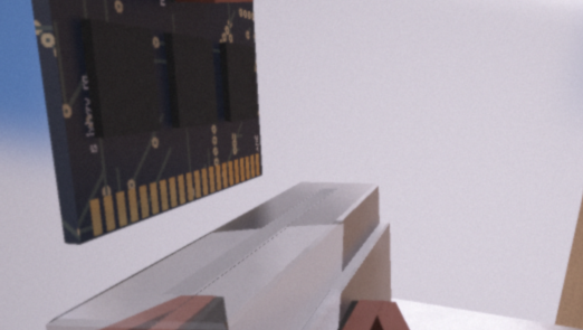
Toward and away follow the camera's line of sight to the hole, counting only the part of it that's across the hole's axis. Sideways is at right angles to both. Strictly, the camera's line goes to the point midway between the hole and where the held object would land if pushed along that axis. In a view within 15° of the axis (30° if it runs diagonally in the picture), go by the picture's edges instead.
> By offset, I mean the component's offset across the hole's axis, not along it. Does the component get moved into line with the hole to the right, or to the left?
right
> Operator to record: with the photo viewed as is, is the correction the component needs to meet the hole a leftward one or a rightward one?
Rightward
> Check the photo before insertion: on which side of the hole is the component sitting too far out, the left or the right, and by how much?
The left, 10 mm
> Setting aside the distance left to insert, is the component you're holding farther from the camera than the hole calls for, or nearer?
Farther
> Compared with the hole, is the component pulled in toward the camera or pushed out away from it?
Pushed out
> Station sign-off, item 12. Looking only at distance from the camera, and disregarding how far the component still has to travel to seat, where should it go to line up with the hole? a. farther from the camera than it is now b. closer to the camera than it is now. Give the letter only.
b
